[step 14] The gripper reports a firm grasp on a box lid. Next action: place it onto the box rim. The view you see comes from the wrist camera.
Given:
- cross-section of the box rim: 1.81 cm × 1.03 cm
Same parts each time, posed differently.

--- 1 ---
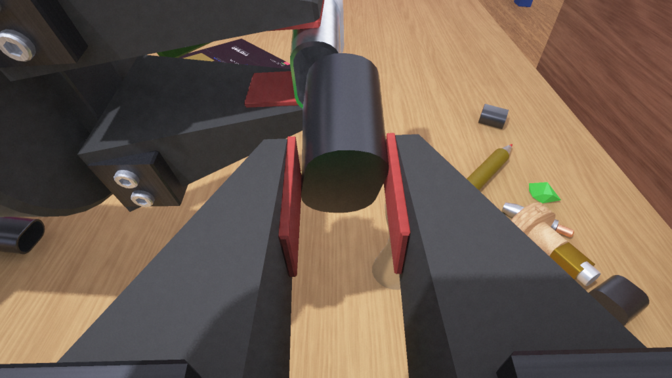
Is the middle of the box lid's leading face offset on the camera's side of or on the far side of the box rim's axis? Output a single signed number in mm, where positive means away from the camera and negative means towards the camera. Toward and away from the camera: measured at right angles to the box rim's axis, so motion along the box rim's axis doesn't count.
1
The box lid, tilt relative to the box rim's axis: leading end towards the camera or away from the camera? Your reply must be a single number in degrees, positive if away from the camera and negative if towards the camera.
-8
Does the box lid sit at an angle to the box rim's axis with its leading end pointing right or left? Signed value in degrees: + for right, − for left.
-1

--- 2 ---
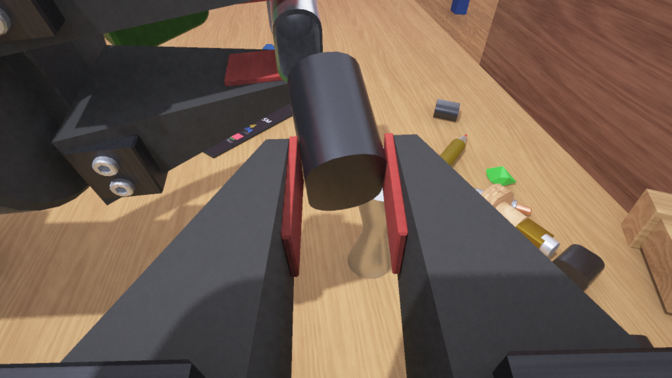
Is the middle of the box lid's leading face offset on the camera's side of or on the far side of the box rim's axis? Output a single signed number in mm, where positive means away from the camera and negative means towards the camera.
3
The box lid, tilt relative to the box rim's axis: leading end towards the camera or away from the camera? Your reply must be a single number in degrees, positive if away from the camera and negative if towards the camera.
-14
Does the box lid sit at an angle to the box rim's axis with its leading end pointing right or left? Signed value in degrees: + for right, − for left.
-2

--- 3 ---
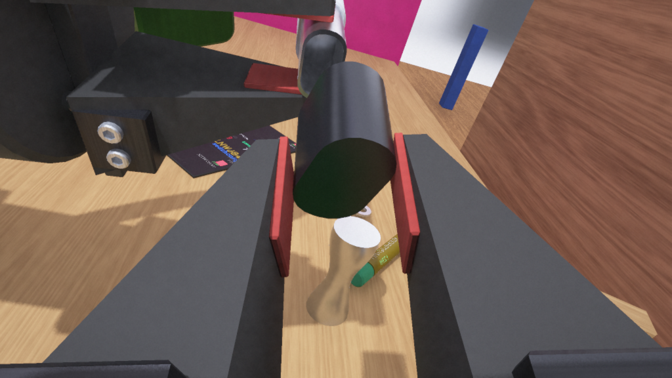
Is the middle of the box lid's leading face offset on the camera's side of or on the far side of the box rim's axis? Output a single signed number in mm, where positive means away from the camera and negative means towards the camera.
2
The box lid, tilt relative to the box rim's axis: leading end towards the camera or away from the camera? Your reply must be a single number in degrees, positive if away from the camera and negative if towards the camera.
-6
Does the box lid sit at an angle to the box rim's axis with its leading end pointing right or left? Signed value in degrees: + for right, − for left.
2

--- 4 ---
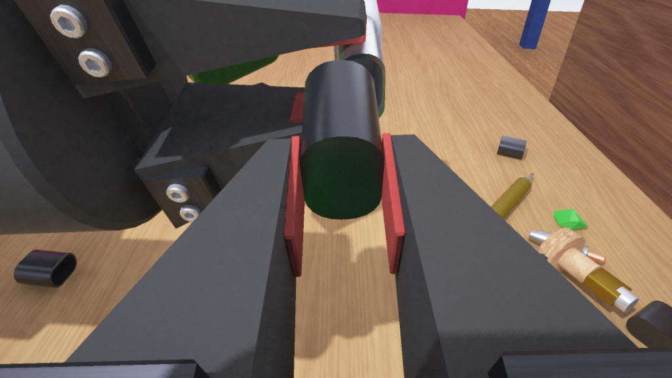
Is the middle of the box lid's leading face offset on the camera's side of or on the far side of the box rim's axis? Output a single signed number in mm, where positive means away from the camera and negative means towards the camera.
0
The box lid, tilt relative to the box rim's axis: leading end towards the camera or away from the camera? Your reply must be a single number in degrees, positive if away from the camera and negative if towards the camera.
-3
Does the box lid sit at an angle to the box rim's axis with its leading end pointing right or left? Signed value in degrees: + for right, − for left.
0

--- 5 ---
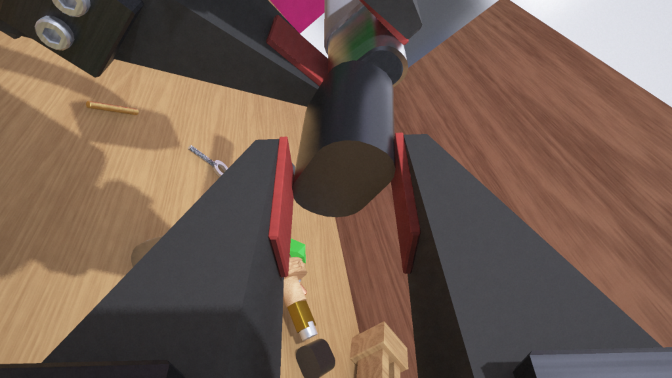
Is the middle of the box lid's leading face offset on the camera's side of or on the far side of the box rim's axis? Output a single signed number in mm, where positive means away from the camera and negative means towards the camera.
3
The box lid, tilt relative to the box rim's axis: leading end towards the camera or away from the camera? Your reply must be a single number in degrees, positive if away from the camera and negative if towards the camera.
-1
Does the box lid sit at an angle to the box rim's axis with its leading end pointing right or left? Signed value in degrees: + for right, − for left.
5

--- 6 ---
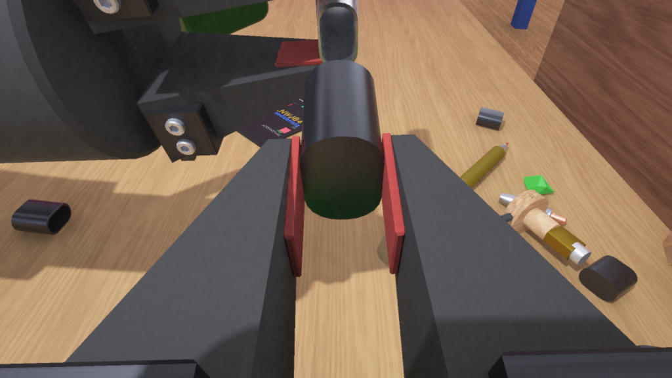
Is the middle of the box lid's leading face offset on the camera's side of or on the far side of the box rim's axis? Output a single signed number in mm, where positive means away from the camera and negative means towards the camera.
0
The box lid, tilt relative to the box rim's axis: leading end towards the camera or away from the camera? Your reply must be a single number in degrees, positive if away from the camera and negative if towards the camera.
0
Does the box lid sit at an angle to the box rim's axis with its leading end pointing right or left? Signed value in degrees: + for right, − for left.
0

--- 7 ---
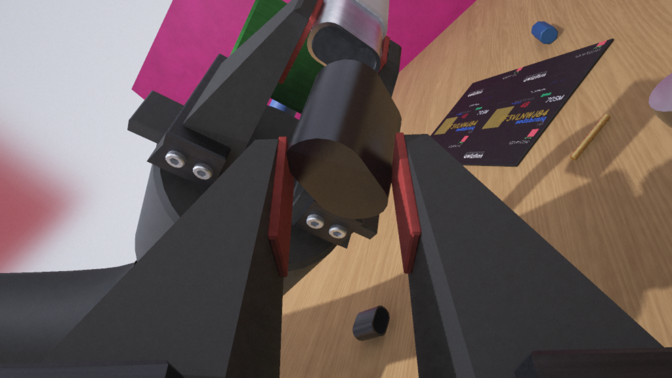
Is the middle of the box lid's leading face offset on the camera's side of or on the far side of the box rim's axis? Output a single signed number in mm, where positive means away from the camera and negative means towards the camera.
3
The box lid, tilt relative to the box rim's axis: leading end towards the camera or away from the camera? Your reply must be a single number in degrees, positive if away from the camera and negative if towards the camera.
-8
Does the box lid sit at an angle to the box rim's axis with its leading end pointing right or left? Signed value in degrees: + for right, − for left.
4

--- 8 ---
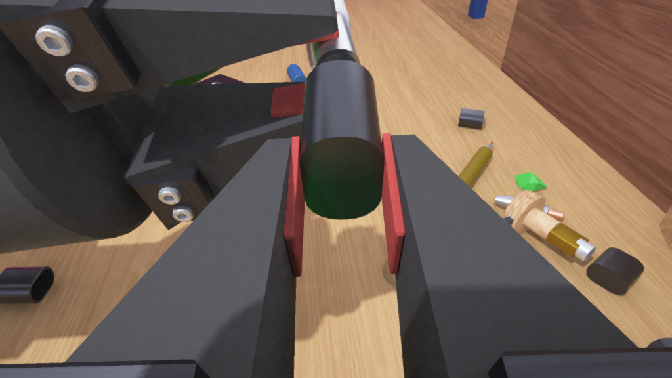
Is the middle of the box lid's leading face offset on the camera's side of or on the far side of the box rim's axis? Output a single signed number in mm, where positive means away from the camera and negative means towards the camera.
-3
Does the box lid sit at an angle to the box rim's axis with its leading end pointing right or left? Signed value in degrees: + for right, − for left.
7
